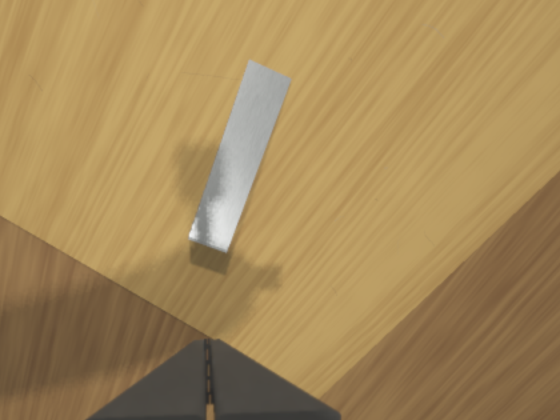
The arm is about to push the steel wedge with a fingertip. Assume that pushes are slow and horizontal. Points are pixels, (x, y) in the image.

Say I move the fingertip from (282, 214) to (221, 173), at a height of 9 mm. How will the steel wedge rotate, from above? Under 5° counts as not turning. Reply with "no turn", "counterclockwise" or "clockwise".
counterclockwise
